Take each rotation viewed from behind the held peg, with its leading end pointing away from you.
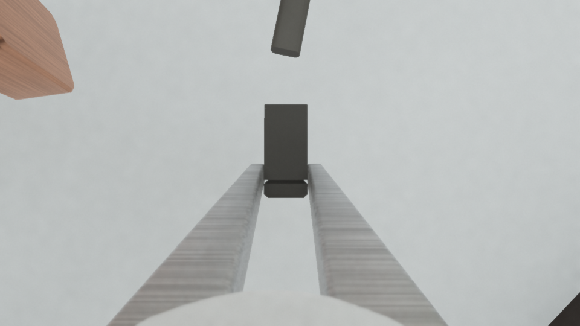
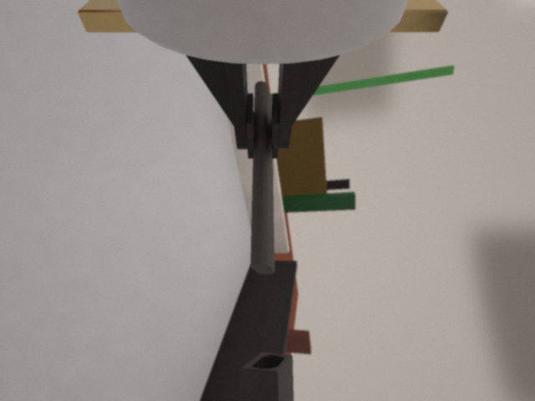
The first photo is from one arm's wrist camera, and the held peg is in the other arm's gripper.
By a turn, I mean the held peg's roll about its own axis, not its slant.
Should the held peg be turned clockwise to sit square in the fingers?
No
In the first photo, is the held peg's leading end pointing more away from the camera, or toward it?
Toward
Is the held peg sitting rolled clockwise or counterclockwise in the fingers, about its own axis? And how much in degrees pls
Clockwise, 15 degrees
